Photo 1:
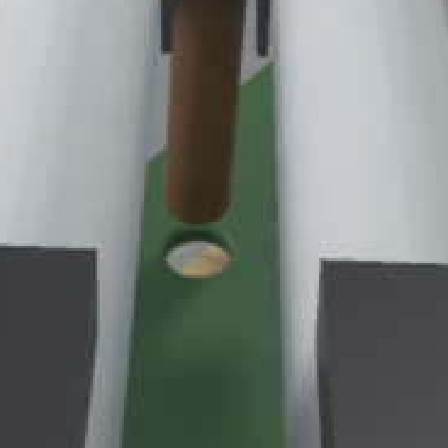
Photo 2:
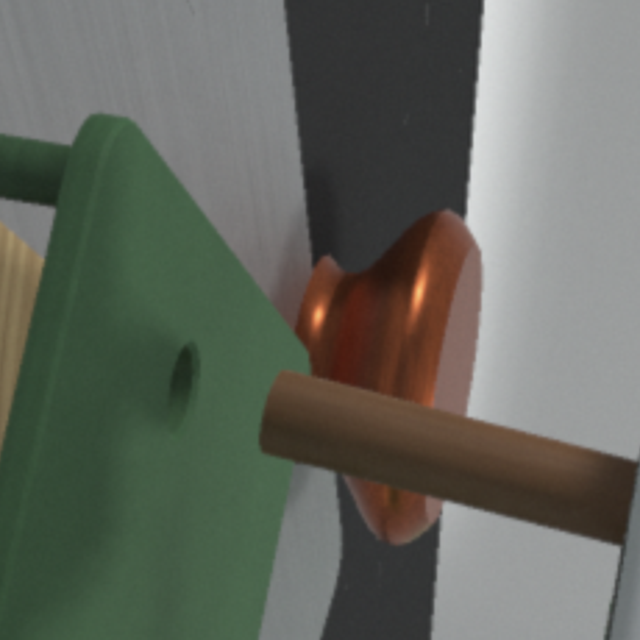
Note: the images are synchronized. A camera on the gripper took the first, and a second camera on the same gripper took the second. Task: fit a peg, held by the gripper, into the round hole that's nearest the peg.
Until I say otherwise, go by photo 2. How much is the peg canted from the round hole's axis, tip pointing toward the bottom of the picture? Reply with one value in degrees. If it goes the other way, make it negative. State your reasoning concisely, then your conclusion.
Tip at (274, 411)
30 mm back along its center line: (587, 493)
If it were straight, that would be at (593, 465)
The difference has a component of 28.2 px toward the bottom of the picture
At about 10.78 px/mm, that's 28.2 / 10.78 = 2.6 mm
Its tail end leans asin(2.6 / 30) = 5° that way, so its tip points toward the top of the picture
So: -5
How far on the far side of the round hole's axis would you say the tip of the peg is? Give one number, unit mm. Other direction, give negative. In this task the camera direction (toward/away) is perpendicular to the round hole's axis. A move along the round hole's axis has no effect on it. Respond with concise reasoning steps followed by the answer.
Photo 2: tip at (274, 411), round hole at (184, 391)
Photo 1: tip at (196, 200), round hole at (197, 249)
Let g be the gap along the axis, d the offset away from photo 2's camera, and s the offset downward in photo 2
s ≈ 0.5 mm
In photo 2 it looks 8.3 mm out along the axis: 0.96 g + 0.27 d = 8.3
In photo 1 it looks -0.1 mm across the axis (right is positive): 0.48 d + 0.88 s = -0.1
Solving: g = 9.0 mm, d = -1.1 mm
So: -1.1
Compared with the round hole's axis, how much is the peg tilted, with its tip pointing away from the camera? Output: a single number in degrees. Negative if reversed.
1
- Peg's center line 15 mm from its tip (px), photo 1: (202, 106)
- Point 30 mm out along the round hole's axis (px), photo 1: (194, 52)
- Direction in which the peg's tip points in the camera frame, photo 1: [-0.03, 0.86, 0.52]
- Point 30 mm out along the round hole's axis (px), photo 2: (501, 444)
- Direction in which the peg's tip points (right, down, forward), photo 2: [-0.97, -0.25, 0.01]
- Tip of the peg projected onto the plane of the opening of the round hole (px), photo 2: (179, 395)
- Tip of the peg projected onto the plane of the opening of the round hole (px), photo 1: (197, 255)
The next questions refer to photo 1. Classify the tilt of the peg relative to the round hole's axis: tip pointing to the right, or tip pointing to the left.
Left
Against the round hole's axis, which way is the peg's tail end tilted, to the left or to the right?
Right
